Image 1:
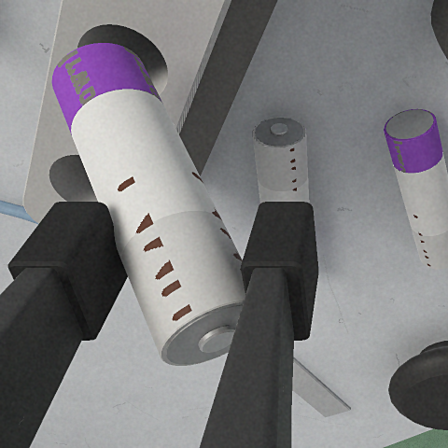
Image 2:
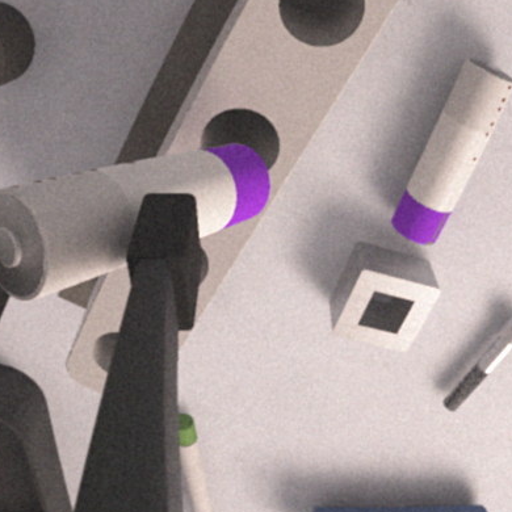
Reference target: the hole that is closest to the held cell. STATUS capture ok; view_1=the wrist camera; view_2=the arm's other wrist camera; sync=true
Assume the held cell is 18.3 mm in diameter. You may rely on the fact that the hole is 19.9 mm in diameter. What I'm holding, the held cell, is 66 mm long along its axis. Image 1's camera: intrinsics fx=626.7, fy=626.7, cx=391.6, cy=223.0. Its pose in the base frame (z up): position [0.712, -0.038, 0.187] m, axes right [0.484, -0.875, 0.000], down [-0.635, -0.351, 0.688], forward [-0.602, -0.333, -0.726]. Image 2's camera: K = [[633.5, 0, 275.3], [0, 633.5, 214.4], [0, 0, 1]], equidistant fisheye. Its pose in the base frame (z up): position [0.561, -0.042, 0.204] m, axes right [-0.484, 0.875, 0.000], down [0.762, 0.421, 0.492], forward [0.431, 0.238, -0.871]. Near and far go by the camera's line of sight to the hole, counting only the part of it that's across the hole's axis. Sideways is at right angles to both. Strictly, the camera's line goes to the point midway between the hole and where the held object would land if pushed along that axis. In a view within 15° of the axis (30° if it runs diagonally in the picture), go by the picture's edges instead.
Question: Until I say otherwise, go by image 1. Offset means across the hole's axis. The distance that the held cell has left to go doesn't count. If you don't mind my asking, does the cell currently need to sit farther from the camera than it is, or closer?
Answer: farther
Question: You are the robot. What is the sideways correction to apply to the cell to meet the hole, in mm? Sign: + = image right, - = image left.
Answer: +2.6 mm
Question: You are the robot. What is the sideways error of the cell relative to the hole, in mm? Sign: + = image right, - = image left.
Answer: -2.6 mm
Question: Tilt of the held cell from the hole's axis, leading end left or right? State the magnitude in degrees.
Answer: Left, 32.5°
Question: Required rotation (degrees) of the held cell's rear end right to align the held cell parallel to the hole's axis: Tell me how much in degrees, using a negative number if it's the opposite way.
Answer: -32.5
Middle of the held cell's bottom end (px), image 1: [99, 77]
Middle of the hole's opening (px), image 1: [123, 65]
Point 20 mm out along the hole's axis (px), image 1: [92, 115]
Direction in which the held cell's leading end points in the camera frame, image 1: [-0.50, -0.75, 0.43]
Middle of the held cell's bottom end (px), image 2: [237, 181]
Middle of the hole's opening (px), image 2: [239, 145]
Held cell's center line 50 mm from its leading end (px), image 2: [79, 226]
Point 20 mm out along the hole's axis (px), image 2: [235, 181]
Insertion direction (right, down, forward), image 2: [0.00, -0.49, 0.87]
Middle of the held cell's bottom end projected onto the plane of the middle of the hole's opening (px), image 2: [239, 160]
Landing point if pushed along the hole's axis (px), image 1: [118, 49]
